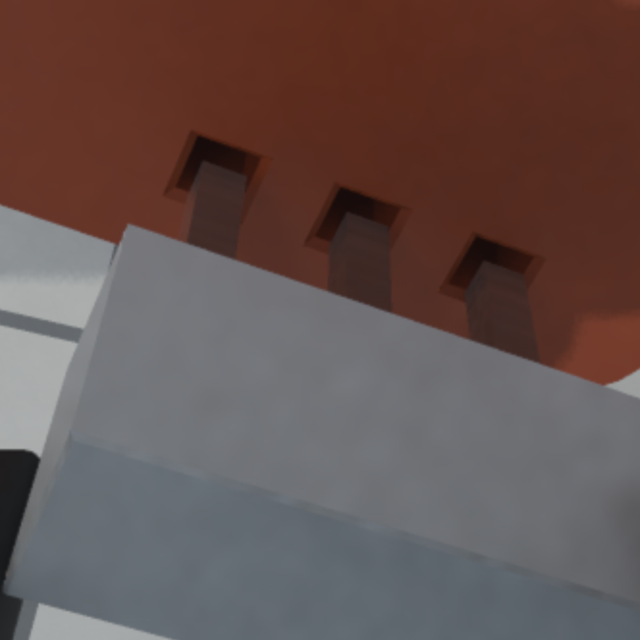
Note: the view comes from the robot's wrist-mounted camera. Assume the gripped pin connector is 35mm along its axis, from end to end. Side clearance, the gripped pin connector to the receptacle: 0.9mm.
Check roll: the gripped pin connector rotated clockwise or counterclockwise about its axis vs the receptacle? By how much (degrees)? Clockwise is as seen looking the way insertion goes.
0.0 degrees
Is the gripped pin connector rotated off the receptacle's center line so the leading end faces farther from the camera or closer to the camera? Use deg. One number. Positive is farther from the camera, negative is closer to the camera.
-0.4
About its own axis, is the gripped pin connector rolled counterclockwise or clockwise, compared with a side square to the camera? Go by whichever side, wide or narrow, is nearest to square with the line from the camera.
clockwise
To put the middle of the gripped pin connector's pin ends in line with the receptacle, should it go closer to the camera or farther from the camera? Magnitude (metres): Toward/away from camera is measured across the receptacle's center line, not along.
0.000 m
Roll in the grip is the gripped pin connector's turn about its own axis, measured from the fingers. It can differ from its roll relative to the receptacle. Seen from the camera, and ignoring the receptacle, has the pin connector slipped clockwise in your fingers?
Yes
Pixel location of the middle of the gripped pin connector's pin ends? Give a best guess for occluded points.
(358, 236)
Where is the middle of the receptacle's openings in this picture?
(357, 227)
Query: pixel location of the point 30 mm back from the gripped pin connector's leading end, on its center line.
(359, 544)
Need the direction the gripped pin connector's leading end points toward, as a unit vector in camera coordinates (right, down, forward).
[0.00, -0.49, 0.87]
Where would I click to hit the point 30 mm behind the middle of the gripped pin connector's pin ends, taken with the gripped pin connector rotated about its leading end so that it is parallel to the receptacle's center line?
(359, 542)
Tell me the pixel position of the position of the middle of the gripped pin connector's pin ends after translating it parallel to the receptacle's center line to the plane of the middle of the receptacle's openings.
(358, 228)
